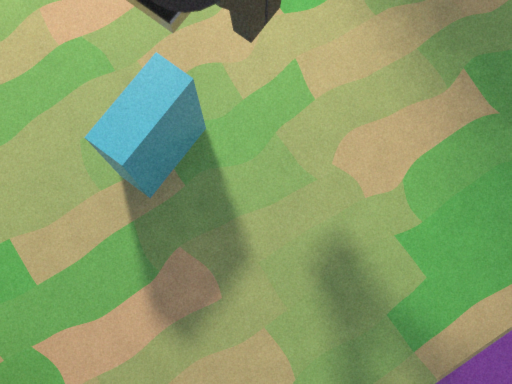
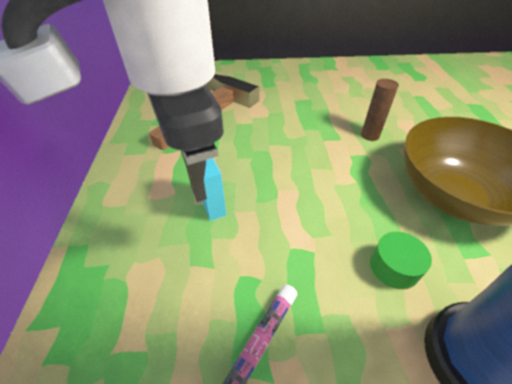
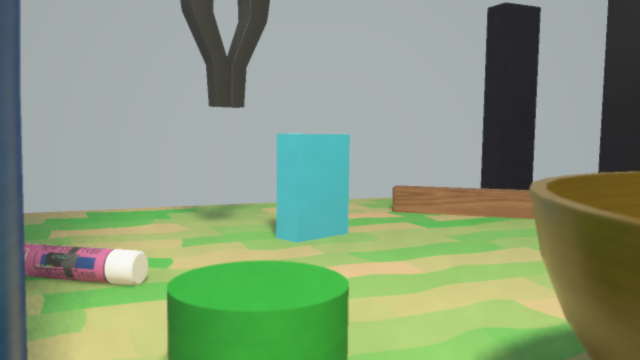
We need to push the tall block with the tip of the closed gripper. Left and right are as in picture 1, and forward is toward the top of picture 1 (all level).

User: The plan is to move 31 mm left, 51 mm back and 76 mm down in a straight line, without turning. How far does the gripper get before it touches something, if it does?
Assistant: All the way
